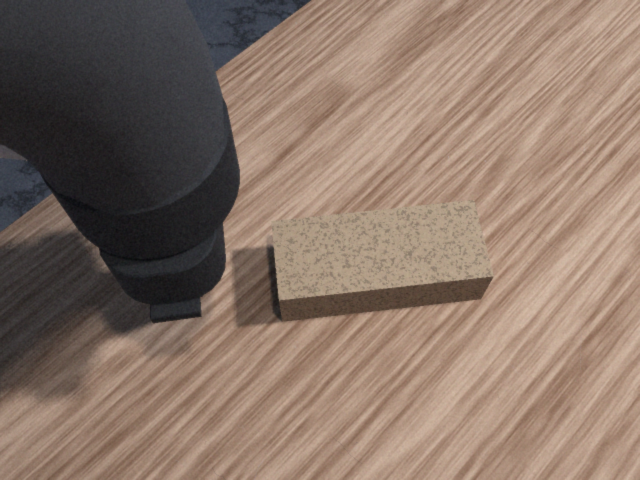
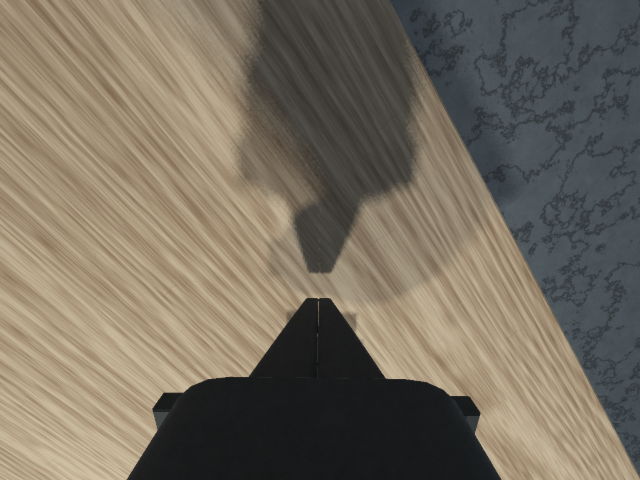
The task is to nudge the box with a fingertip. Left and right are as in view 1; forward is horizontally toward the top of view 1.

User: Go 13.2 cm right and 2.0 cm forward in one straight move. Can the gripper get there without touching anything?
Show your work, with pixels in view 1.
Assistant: Path of the gripper's tip: (198, 285) to (437, 252)
Height above the table: 1.6 cm to 1.6 cm
After 3.9 cm, a finger hits the box at (277, 278).
Answer: No.
